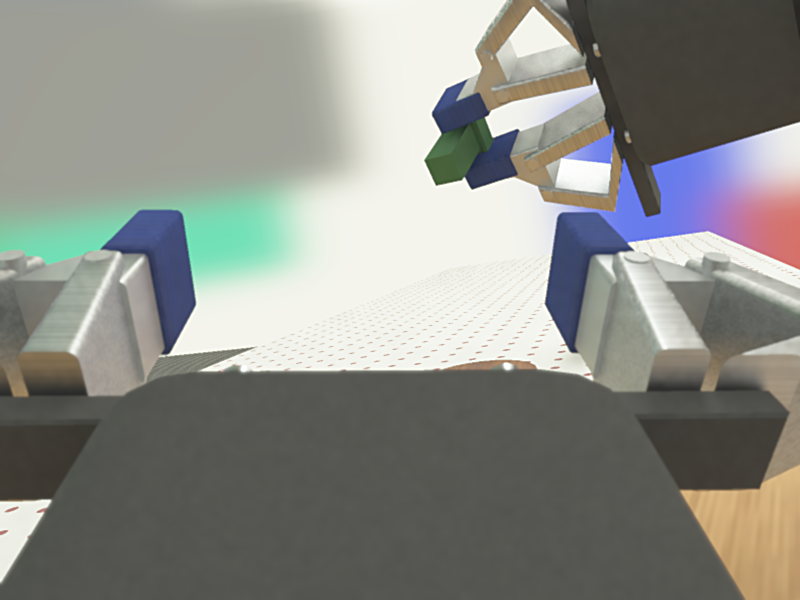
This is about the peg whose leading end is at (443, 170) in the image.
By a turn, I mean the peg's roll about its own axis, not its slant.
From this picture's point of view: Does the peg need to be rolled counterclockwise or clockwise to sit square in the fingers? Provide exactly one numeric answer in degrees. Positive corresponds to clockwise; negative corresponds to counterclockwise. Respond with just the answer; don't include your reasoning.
-5
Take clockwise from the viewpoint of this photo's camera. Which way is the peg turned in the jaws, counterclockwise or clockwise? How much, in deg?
5 degrees clockwise
